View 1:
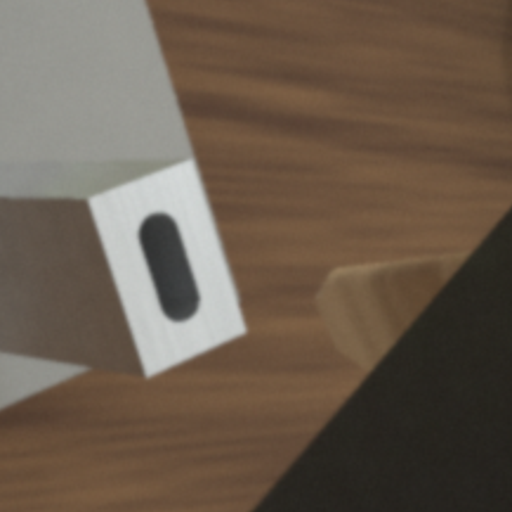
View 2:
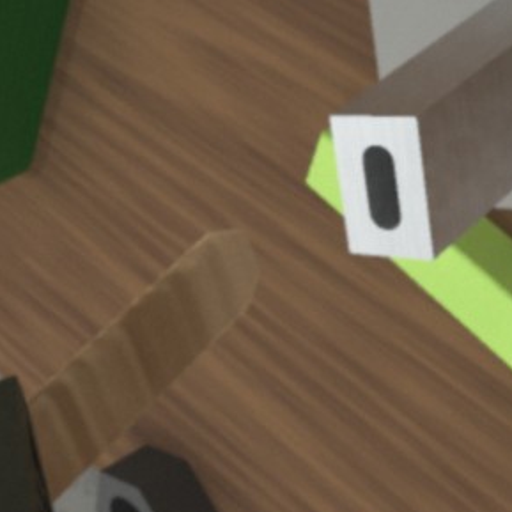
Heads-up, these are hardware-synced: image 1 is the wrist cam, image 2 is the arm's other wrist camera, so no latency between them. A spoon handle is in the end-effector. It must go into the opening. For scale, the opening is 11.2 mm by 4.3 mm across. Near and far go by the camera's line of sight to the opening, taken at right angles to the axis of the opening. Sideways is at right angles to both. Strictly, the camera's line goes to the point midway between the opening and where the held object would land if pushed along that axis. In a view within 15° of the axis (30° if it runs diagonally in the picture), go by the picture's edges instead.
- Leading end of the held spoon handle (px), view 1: [334, 322]
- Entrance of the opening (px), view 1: [169, 267]
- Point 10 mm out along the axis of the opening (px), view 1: [219, 271]
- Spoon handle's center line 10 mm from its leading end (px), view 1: [395, 318]
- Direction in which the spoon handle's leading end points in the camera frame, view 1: [-0.63, 0.10, 0.77]
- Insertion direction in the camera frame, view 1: [-0.66, 0.00, 0.75]
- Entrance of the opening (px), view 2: [381, 188]
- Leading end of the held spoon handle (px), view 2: [247, 252]
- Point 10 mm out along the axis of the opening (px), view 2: [338, 222]
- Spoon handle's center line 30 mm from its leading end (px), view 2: [81, 412]
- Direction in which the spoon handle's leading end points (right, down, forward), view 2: [0.63, -0.58, 0.52]
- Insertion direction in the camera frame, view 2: [0.66, -0.49, 0.57]
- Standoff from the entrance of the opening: 27 mm
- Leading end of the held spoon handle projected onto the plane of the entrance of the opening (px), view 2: [374, 155]
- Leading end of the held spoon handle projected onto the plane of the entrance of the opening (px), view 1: [185, 306]

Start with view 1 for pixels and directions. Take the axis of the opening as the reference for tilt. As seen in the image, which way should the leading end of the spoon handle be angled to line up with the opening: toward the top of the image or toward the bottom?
top

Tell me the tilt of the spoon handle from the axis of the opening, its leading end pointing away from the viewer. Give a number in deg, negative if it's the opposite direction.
3

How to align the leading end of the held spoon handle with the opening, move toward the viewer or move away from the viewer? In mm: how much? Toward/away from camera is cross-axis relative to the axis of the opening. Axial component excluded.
Toward, 2 mm

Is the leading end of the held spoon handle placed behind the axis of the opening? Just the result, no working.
Yes

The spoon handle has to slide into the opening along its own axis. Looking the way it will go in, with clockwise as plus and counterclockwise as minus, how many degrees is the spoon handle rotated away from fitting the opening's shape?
-7°

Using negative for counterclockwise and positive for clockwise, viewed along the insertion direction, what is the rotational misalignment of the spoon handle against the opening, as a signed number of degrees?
-7°

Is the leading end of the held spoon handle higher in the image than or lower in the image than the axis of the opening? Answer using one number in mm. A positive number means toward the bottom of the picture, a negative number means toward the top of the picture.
4

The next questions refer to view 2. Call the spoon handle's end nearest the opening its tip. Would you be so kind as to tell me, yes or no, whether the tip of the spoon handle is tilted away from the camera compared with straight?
No

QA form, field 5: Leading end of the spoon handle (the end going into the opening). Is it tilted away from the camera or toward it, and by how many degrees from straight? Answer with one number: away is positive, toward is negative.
-3°
